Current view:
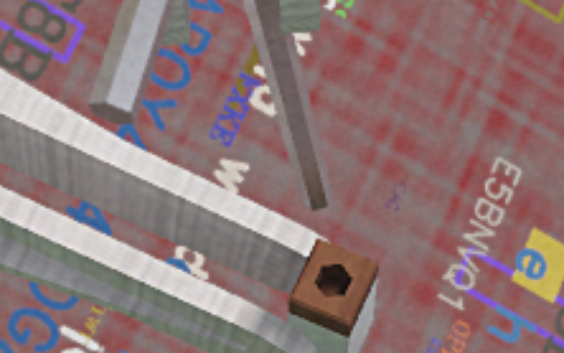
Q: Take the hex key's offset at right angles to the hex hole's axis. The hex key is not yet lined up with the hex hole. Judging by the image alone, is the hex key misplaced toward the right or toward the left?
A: Toward the left
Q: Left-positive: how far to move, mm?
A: -2.0 mm
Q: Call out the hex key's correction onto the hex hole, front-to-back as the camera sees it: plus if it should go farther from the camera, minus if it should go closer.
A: -6.8 mm
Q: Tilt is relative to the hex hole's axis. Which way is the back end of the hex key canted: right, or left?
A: It's canted left.
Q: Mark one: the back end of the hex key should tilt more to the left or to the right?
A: right
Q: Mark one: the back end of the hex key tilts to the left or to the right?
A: left
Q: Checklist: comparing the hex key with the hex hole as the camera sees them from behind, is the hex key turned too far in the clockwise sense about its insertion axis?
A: No
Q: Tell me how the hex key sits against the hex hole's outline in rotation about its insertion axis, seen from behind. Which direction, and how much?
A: Counterclockwise, 9 degrees
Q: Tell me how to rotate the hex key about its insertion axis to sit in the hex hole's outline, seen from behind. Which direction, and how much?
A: Clockwise, 9 degrees
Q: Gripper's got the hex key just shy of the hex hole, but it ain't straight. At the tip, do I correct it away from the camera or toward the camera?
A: Away
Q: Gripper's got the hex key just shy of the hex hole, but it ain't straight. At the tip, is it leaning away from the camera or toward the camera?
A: Toward
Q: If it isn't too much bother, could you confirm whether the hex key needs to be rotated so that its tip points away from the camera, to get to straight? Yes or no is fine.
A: Yes
